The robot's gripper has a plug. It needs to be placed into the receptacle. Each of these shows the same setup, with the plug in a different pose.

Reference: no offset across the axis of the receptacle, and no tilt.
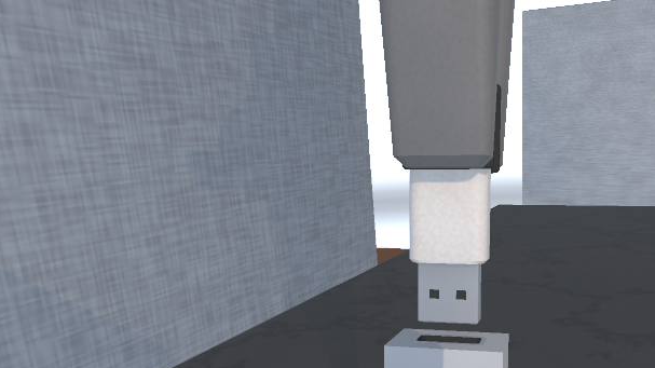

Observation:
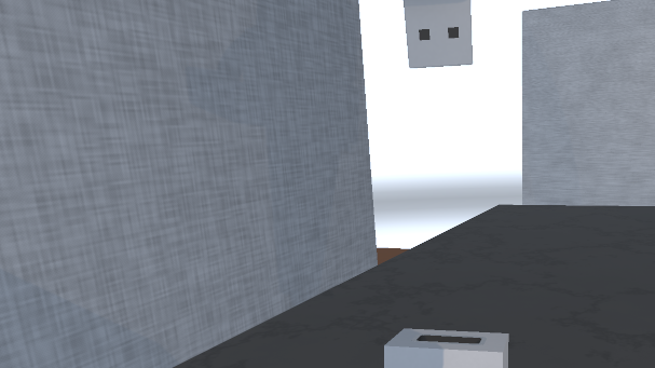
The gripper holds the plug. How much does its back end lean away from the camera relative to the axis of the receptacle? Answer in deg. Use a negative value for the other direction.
-19
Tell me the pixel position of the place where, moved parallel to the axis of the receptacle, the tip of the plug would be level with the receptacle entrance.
x=439, y=338

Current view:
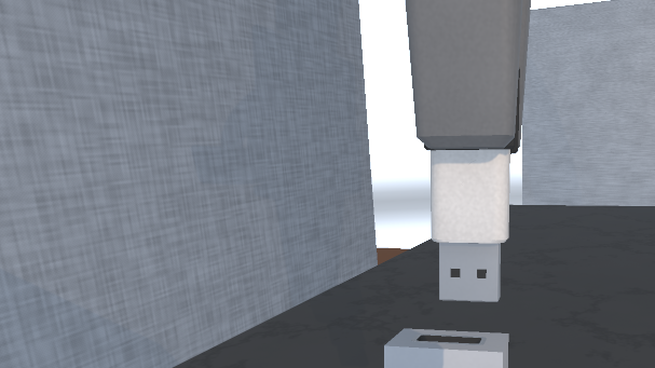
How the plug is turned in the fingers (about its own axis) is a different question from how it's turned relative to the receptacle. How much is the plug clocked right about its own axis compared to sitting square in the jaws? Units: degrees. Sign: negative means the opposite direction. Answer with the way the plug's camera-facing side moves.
0
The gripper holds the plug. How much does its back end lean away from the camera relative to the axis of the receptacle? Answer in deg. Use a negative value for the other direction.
-1
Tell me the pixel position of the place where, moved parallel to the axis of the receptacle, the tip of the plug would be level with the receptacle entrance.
x=469, y=336

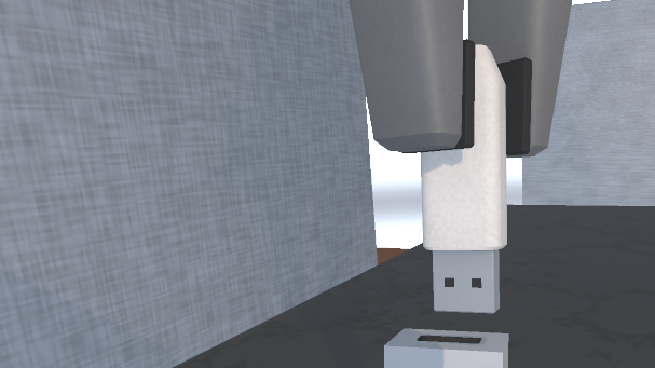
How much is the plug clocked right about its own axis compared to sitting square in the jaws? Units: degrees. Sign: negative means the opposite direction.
27
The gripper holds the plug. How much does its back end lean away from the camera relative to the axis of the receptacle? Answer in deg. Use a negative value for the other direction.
0
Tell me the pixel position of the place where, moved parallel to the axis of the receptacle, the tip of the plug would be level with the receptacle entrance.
x=466, y=344

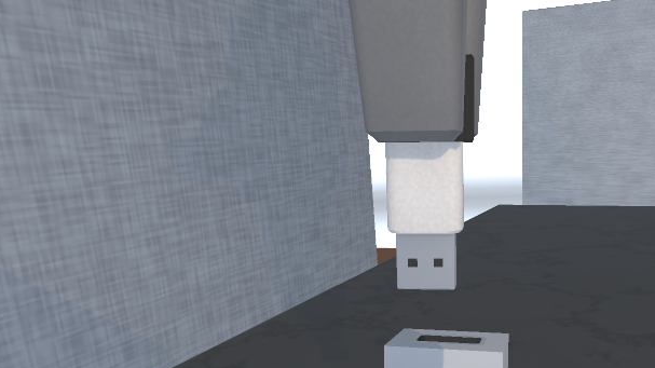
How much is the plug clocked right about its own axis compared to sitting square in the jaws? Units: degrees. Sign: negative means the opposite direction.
6
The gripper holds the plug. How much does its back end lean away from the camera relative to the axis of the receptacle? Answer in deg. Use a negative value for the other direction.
-5
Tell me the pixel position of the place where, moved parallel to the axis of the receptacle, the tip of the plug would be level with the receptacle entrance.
x=427, y=332

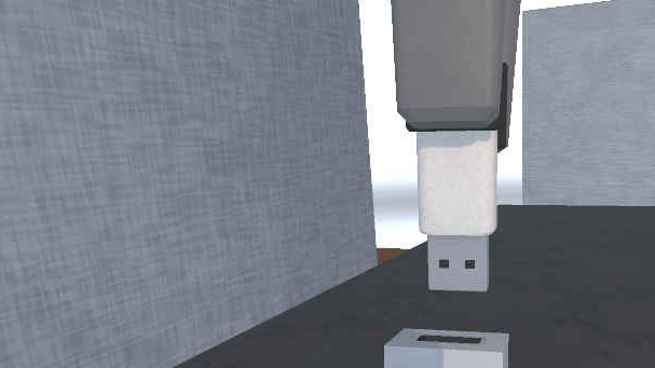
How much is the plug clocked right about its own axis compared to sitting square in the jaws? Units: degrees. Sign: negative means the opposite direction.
0
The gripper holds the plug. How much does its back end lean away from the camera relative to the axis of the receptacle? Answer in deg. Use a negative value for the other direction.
-7
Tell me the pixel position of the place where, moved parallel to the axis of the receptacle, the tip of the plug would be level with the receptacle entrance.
x=458, y=333

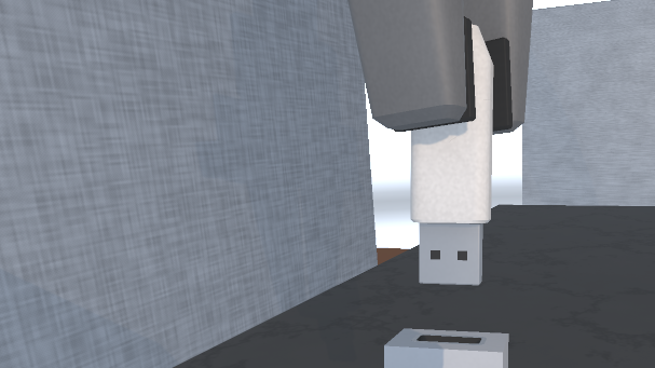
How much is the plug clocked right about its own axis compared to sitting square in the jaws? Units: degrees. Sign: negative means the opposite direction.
22
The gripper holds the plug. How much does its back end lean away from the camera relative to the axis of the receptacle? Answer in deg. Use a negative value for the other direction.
0
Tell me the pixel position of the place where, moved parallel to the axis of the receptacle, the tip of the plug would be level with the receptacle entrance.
x=450, y=339
